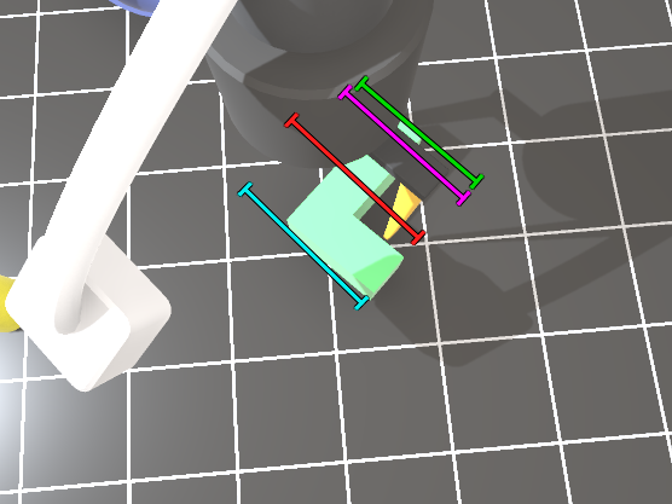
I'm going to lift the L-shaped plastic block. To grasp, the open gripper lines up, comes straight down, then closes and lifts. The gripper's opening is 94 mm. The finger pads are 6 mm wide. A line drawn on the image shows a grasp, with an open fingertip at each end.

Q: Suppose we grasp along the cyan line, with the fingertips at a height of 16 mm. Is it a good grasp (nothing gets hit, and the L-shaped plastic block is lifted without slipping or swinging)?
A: No.
